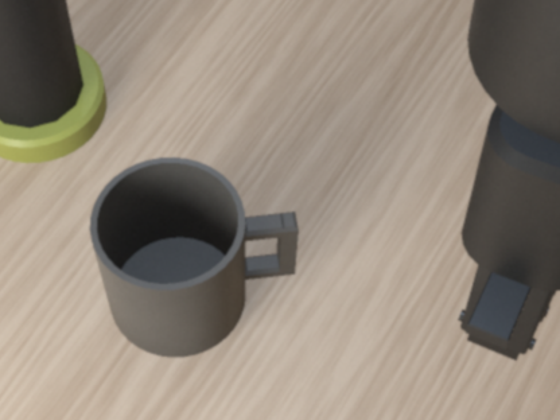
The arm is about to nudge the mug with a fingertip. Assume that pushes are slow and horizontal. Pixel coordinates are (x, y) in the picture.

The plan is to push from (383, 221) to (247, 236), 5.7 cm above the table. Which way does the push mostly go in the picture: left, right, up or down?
left

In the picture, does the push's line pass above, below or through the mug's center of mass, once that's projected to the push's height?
Through it

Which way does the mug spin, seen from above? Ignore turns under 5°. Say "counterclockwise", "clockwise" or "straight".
straight
